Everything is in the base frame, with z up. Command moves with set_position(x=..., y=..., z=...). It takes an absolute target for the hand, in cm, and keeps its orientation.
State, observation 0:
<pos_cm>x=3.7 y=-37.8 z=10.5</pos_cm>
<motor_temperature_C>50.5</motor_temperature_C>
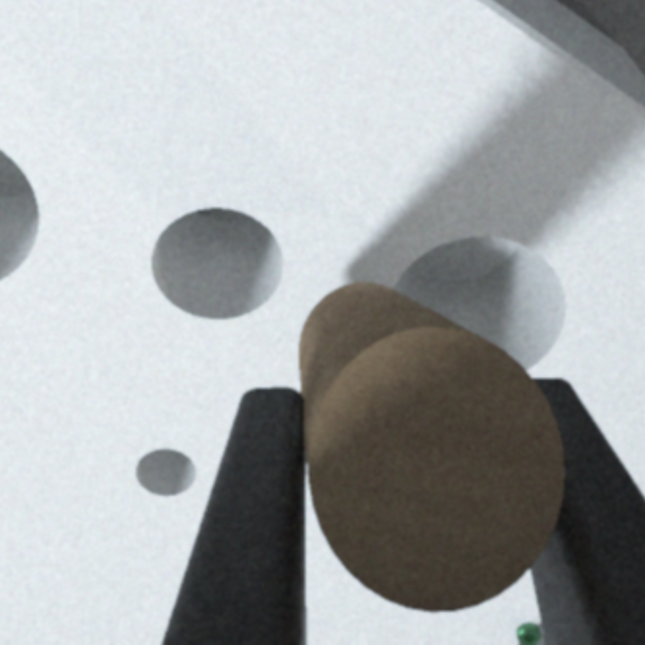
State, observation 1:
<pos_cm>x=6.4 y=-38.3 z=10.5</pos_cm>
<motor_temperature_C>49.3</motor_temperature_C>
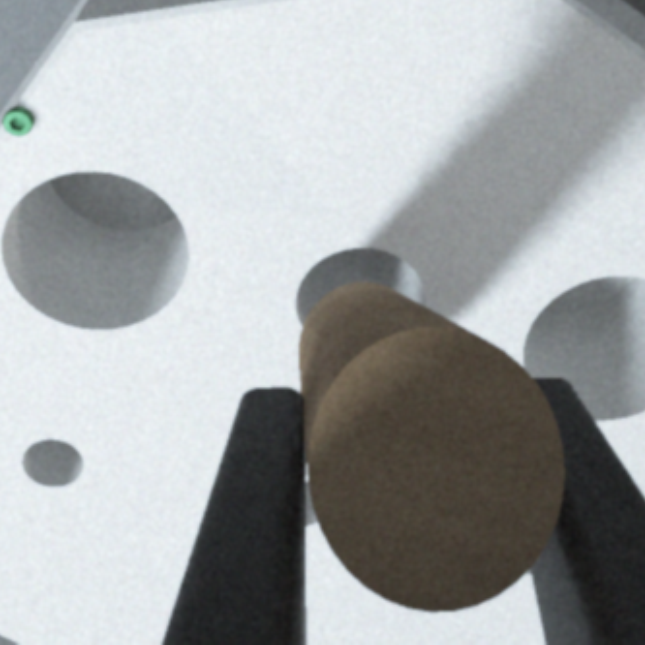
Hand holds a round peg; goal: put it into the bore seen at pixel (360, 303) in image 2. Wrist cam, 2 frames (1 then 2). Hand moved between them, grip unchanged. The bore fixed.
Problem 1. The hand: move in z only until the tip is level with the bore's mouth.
set_position(x=6.4, y=-38.3, z=9.2)

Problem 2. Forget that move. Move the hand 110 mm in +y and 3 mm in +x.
set_position(x=6.7, y=-27.3, z=10.5)

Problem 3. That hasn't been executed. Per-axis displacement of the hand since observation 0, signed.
x=2.7 y=-0.5 z=0.0
